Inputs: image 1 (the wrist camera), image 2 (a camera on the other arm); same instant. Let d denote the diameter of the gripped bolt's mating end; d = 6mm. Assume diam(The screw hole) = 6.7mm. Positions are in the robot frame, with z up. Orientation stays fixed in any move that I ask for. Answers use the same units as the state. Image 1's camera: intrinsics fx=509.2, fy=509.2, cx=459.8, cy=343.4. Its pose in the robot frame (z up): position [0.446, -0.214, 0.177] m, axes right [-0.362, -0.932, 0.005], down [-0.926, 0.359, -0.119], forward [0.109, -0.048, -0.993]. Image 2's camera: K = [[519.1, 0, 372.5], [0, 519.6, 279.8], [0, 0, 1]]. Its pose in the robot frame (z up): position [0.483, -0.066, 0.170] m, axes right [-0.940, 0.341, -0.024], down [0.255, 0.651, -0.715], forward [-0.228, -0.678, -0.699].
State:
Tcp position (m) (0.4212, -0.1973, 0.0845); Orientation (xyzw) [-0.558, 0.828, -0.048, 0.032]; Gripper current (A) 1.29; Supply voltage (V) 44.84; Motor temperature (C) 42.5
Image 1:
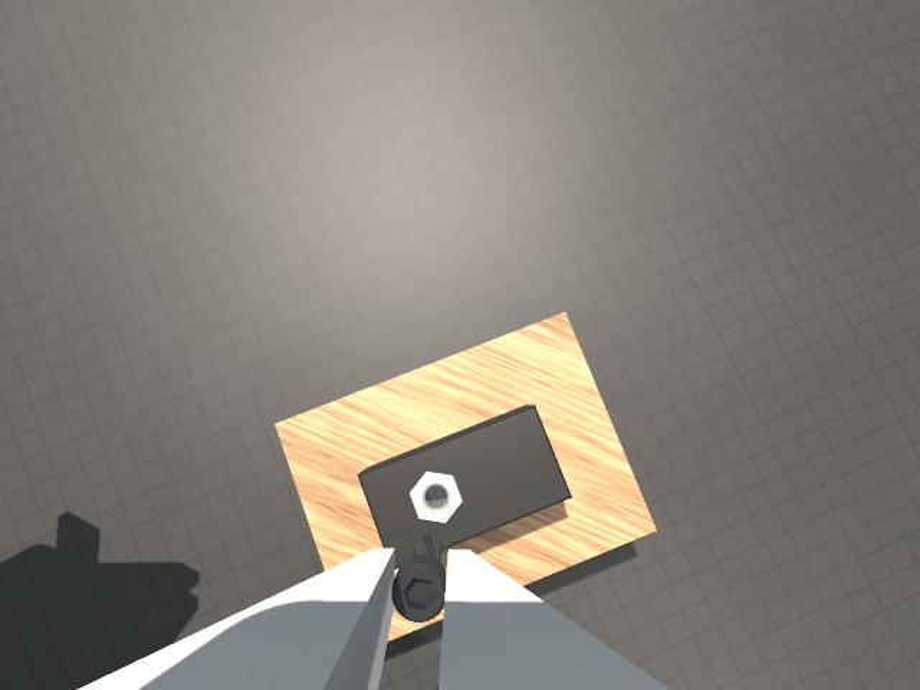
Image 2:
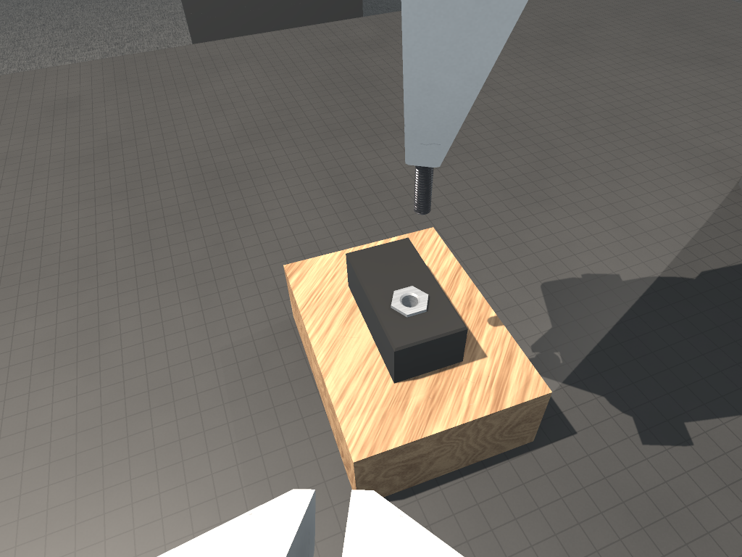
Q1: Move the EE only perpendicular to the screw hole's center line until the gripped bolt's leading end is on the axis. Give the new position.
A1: (0.4241, -0.1982, 0.0845)
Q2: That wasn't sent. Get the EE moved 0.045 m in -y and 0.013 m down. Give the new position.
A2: (0.4212, -0.2423, 0.0715)
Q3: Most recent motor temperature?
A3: 42.5 C
